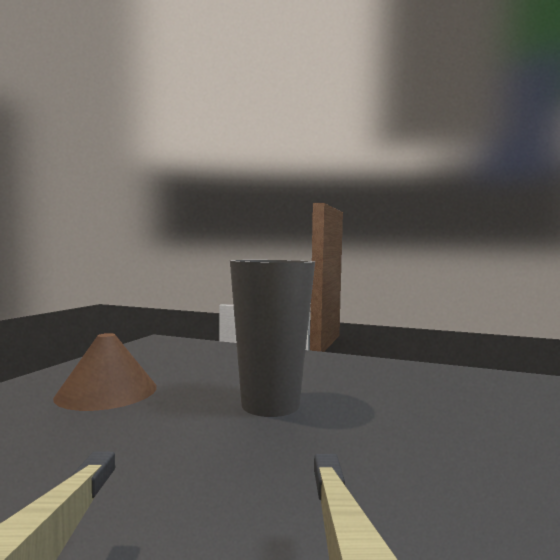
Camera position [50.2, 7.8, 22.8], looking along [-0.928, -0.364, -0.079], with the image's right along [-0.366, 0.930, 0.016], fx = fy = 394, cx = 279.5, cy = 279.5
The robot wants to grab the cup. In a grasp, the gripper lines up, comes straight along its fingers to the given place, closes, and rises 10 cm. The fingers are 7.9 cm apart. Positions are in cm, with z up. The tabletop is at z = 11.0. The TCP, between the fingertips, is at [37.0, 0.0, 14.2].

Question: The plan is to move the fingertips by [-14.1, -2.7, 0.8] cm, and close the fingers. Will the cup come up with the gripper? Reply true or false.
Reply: true

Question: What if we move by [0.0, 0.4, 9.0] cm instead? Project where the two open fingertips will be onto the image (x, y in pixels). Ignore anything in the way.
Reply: [118, 231] and [328, 235]

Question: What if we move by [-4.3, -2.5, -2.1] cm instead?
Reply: [140, 448] and [290, 450]

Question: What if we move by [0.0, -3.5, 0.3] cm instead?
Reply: [51, 436] and [235, 438]

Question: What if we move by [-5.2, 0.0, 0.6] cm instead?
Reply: [190, 400] and [342, 402]

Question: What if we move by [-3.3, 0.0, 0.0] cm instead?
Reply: [167, 426] and [333, 428]

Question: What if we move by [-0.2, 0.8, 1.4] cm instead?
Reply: [135, 428] and [336, 430]

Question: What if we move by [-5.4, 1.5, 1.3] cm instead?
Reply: [217, 390] and [372, 392]

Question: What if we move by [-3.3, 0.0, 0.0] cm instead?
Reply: [168, 426] and [333, 428]
